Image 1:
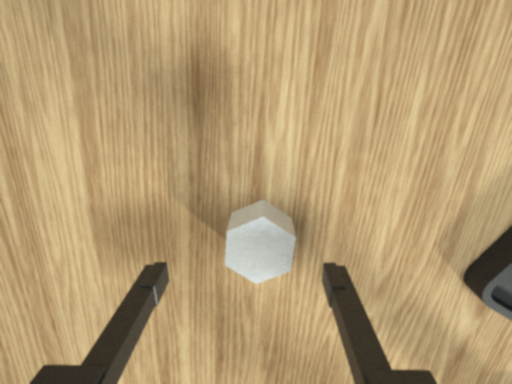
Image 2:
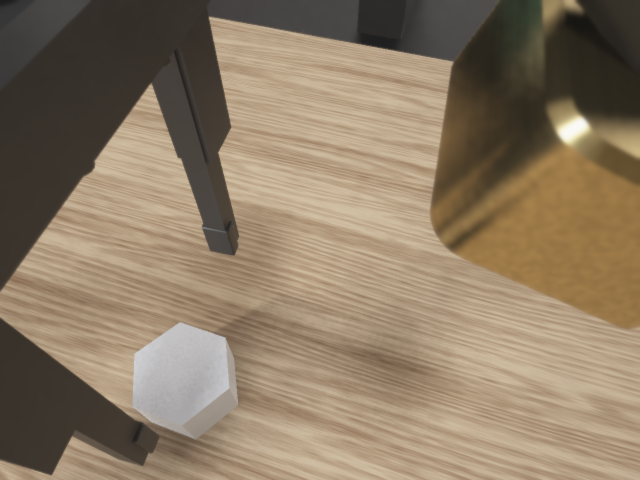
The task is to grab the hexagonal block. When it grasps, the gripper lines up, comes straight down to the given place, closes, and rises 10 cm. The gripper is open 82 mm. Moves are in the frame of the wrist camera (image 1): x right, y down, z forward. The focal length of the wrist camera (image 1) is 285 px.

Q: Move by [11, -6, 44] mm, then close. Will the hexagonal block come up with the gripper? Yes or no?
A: Yes

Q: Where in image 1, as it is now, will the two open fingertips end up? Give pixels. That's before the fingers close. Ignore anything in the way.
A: [203, 244] and [322, 245]
